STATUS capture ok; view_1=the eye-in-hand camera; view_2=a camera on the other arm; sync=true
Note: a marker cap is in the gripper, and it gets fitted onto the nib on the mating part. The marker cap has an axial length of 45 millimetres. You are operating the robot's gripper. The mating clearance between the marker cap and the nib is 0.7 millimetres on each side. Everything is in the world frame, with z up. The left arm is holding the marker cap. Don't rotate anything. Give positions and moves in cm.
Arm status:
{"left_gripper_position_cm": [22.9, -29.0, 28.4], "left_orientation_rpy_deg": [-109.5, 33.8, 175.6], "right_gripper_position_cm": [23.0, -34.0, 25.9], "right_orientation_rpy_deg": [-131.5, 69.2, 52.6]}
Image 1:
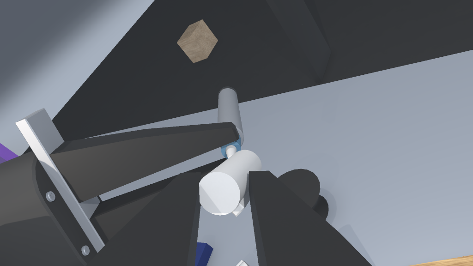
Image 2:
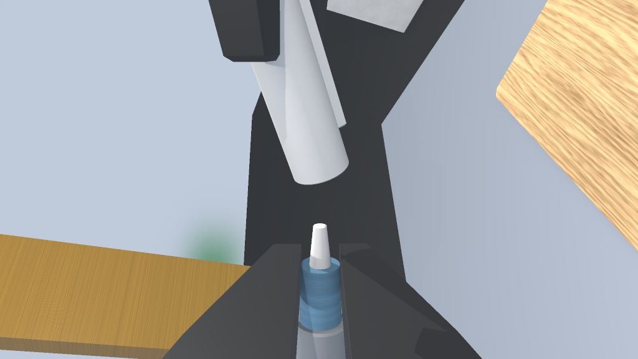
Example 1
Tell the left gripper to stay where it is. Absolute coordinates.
[22.9, -29.0, 28.4]
